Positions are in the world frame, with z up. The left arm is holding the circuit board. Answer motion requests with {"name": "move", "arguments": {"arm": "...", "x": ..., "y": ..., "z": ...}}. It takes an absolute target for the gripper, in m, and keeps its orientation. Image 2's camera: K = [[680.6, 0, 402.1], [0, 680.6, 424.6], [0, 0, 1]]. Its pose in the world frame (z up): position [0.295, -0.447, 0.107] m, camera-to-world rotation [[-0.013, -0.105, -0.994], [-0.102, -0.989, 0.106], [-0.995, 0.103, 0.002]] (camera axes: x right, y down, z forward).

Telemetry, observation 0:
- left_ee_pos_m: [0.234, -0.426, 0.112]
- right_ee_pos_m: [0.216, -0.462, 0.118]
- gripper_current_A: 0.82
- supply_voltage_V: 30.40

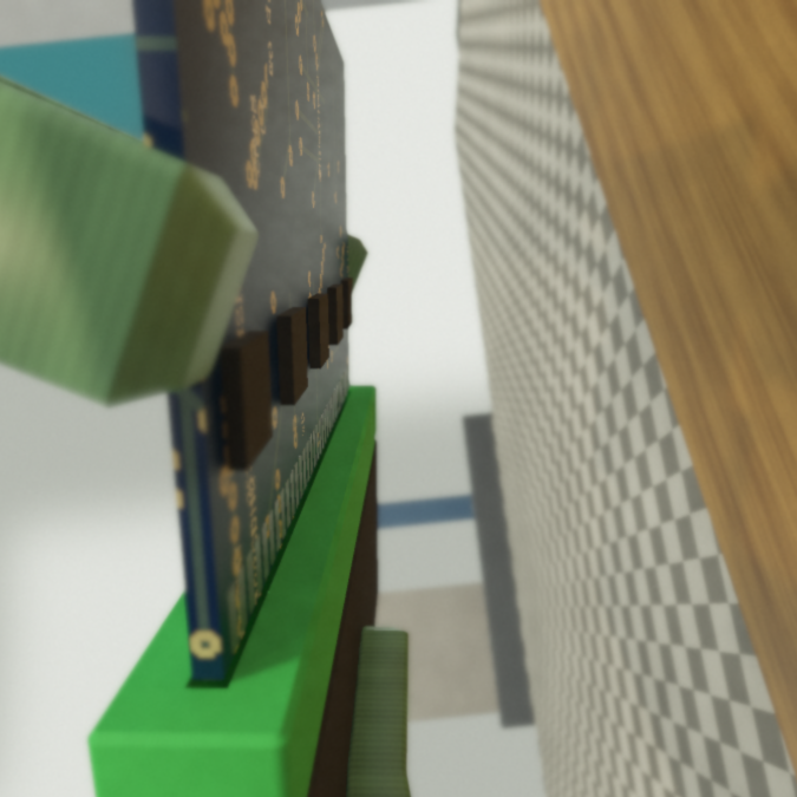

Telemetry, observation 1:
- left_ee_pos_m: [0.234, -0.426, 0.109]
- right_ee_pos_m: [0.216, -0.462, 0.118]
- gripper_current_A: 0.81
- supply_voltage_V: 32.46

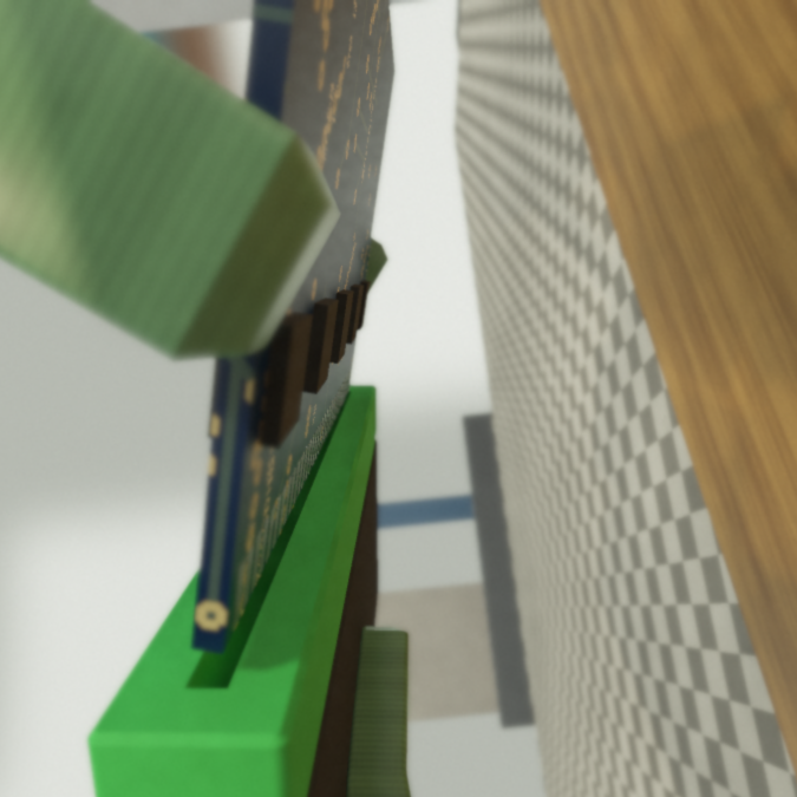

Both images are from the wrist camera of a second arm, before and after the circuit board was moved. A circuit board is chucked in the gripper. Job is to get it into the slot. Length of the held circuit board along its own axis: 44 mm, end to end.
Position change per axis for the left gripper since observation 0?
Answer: [0.000, 0.000, -0.003]
